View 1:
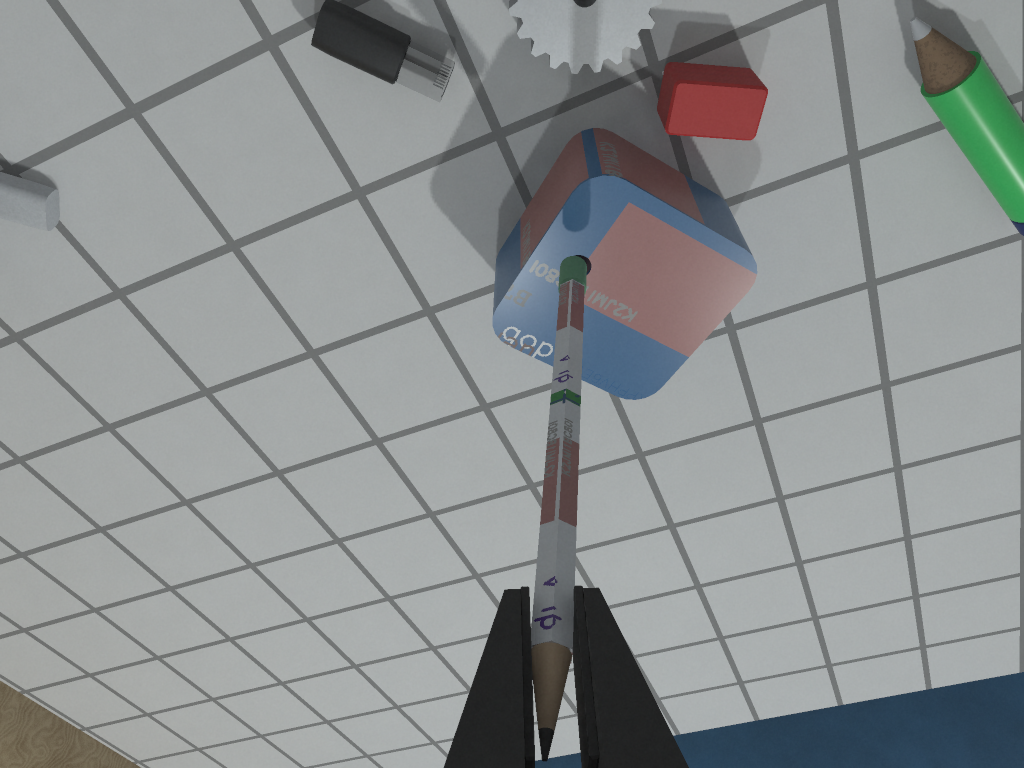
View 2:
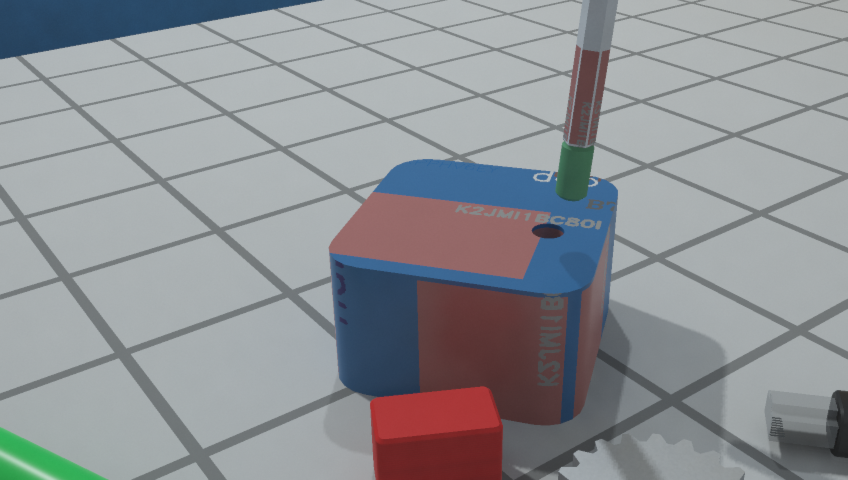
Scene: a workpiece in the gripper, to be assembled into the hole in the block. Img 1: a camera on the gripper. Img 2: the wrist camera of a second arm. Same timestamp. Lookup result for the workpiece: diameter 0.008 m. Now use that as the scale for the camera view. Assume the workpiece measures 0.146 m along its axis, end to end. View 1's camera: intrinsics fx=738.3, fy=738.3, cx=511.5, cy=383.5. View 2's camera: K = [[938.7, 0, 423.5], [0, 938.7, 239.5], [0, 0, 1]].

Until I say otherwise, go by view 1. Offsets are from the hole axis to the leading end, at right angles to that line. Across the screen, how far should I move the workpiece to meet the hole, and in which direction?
1.3 mm to the right
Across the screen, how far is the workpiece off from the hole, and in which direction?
1.3 mm to the left
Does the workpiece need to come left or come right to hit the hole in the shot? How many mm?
Right, 1.3 mm
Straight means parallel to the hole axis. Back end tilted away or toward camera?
toward
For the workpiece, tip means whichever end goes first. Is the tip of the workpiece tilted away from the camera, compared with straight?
Yes
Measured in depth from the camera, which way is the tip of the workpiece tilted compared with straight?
Away from the camera
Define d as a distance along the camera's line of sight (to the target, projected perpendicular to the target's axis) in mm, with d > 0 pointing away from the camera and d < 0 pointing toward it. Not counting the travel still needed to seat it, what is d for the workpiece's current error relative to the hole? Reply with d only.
-8.3
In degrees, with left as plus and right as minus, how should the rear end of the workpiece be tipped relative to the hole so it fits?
-5°
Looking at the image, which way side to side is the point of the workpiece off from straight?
Right
